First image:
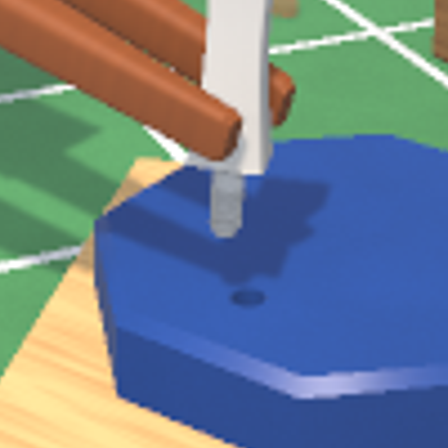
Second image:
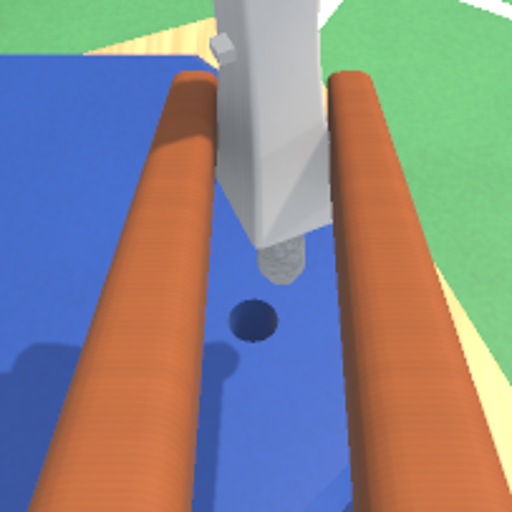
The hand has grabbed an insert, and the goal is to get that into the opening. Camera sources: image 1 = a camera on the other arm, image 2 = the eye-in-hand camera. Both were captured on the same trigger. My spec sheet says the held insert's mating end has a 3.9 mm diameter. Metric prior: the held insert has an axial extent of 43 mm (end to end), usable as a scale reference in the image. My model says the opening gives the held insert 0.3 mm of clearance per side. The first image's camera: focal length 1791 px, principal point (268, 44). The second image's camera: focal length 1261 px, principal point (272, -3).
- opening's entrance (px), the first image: (248, 297)
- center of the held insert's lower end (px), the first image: (224, 233)
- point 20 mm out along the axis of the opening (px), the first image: (250, 152)
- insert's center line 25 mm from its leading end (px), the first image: (237, 41)
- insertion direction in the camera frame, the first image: [-0.02, 0.92, 0.39]
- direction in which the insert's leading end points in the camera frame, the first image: [-0.07, 0.93, 0.37]
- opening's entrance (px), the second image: (253, 320)
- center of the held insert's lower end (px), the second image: (282, 273)
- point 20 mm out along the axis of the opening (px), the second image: (250, 171)
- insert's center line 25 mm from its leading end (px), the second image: (267, 45)
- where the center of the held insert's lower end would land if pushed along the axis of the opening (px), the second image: (281, 339)
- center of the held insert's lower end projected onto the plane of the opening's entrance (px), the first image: (223, 301)
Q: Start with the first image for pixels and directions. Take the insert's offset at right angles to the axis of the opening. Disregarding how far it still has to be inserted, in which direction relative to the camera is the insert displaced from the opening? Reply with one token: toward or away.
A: toward
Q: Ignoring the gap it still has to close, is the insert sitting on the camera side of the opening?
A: Yes
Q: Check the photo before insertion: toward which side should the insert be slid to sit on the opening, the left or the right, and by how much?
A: The right, 3.0 mm
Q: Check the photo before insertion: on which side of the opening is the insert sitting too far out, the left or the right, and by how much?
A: The left, 3.0 mm
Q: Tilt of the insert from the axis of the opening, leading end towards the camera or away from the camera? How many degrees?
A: towards, 1.1 degrees
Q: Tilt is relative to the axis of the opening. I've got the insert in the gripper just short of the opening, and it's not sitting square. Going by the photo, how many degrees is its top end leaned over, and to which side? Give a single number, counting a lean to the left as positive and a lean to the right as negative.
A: -3.1°
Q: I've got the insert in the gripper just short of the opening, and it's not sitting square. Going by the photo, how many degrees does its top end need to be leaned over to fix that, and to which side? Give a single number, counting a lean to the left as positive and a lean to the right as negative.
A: 3.1°
